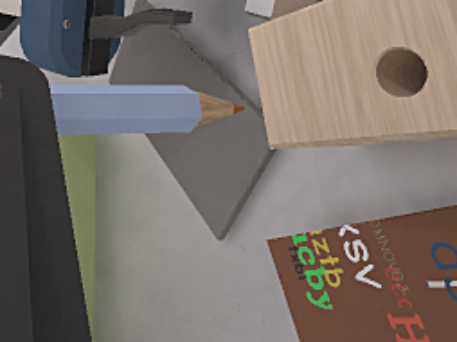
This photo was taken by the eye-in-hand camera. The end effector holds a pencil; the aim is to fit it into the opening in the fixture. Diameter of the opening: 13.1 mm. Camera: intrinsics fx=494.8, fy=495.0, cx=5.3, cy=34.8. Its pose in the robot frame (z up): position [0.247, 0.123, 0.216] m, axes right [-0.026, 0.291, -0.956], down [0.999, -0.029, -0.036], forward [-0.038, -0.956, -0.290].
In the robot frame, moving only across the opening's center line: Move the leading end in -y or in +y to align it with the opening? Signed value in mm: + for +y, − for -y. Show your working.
Move down in the image ≈ -9.1 mm, along [1.00, 0.07, 0.00]
Move away from the camera ≈ -2.6 mm, along [0.07, -1.00, 0.00]
y: -9.1 × 0.07 + -2.6 × -1.0 = 2.0 mm
=> 2.0
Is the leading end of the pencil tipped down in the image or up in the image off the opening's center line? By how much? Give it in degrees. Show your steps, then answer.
Leading end at (242, 108)
30 mm back along its center line: (133, 108)
If it were straight, that would be at (134, 109)
The difference has a component of 0.1 px up in the image
At about 4.48 px/mm, that's 0.1 / 4.48 = 0.0 mm
Its rear end leans asin(0.0 / 30) = 0° that way
=> 0 degrees
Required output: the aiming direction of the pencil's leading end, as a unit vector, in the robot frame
[0.00, 0.00, -1.00]
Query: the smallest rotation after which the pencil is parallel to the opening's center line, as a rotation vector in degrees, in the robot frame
[0, 0, 0]
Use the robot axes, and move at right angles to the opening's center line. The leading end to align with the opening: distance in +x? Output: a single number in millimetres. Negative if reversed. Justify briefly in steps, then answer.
Move down in the image ≈ -9.1 mm, along [1.00, 0.07, 0.00]
Move away from the camera ≈ -2.6 mm, along [0.07, -1.00, 0.00]
x: -9.1 × 1.0 + -2.6 × 0.07 = -9.3 mm
=> -9.3
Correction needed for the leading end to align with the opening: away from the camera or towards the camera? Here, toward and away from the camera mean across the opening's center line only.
Towards
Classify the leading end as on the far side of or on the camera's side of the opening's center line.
Far side
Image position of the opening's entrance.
(398, 73)
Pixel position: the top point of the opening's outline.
(396, 48)
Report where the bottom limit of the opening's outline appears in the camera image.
(400, 97)
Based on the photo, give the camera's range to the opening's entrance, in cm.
17.0 cm
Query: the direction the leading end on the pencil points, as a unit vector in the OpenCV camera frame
[0.96, 0.04, 0.29]
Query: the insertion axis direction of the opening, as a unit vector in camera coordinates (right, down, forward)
[0.96, 0.04, 0.29]
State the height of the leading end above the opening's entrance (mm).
49.4 mm
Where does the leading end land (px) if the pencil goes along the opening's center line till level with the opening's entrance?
(391, 107)
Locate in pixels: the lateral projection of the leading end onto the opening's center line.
(249, 70)
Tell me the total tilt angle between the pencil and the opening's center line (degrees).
0 degrees
